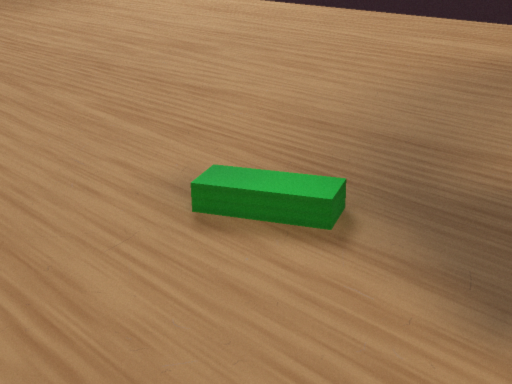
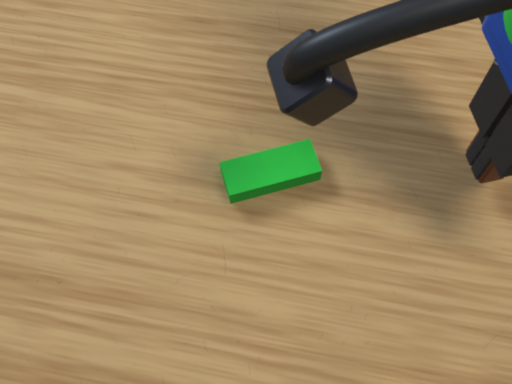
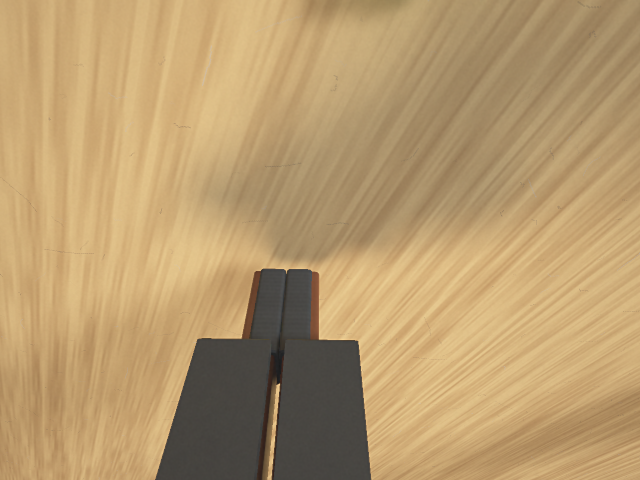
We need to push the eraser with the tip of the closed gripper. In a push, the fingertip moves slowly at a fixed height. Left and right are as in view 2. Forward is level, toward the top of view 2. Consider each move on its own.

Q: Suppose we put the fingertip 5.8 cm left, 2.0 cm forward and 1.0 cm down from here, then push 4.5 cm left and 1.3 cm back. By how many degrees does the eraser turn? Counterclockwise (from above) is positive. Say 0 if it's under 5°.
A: 0

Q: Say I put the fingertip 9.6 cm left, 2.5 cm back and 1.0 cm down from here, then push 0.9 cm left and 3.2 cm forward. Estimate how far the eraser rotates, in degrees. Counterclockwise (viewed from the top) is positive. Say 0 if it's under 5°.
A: 41

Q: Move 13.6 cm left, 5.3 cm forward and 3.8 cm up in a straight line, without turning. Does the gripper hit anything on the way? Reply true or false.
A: false
